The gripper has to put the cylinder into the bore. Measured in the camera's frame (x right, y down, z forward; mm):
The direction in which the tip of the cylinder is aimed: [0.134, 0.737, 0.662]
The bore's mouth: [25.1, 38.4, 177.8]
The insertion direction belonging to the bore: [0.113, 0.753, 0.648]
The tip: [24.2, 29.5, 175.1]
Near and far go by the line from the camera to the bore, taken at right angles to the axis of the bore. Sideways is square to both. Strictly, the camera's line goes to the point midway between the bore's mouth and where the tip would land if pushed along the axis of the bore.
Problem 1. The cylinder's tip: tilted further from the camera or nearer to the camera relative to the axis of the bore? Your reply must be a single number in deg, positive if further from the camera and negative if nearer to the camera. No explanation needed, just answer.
1

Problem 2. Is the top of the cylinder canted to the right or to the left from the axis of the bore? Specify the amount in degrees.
1 deg left

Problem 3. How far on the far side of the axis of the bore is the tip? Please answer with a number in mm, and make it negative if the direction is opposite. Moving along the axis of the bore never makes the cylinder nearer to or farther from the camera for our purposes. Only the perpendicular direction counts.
3.7
